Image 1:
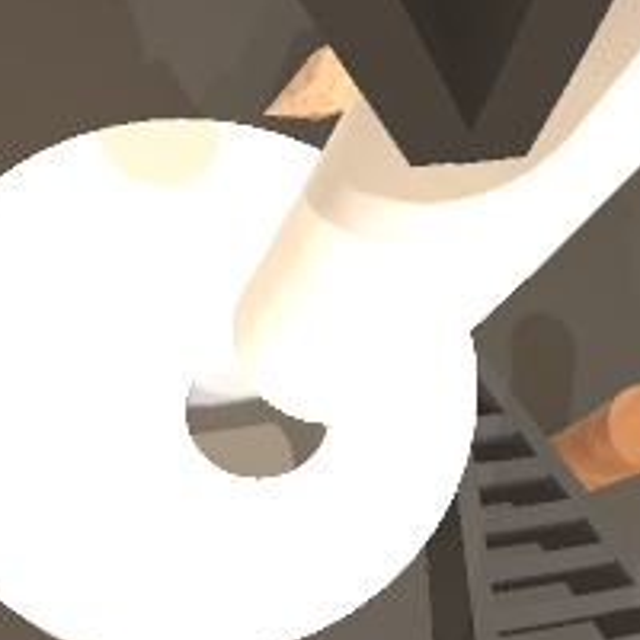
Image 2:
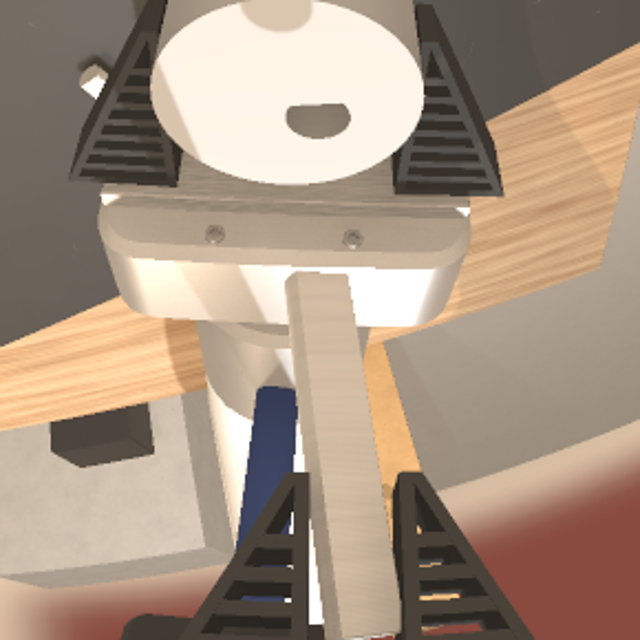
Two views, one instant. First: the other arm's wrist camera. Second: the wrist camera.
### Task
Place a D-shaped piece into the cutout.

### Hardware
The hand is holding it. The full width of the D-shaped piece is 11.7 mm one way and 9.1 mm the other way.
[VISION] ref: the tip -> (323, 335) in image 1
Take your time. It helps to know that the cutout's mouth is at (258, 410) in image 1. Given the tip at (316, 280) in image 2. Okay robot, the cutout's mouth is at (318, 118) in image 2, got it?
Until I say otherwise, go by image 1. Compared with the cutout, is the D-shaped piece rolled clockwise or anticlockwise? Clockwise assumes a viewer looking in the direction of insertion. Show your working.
Across its tip, its midline runs from (233, 312) to (412, 356)
Matched to the cutout, that would run from (232, 347) to (410, 322)
So it's rolled about 23° clockwise
=> Clockwise

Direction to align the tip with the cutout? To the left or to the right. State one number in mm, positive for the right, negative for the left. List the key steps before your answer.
Tip at (323, 335), cutout at (258, 410)
Gap along the axis ≈ 34.9 mm
Pushed straight in, it lands at (261, 453)
Its miss has a component of 1.2 px to the right
Scale that way ≈ 11.14 px/mm
Offset = 1.2 / 11.14 = 0.1 mm
=> -0.1

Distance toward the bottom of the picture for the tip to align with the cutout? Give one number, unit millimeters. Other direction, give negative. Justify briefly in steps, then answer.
Tip at (323, 335), cutout at (258, 410)
Gap along the axis ≈ 34.9 mm
Pushed straight in, it lands at (261, 453)
Its miss has a component of 43.1 px toward the bottom of the picture
Scale that way ≈ 10.37 px/mm
Offset = 43.1 / 10.37 = 4.2 mm
=> -4.2

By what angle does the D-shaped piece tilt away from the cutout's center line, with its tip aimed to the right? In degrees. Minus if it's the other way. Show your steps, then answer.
Tip at (323, 335)
20 mm back along its center line: (439, 192)
If it were straight, that would be at (390, 199)
The difference has a component of 50.7 px to the right
At about 20.88 px/mm, that's 50.7 / 20.88 = 2.4 mm
Its tail end leans asin(2.4 / 20) = 7° that way, so its tip points to the left
=> -7
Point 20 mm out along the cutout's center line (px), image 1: (286, 345)
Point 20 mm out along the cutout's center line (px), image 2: (317, 199)
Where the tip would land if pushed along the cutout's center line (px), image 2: (317, 131)
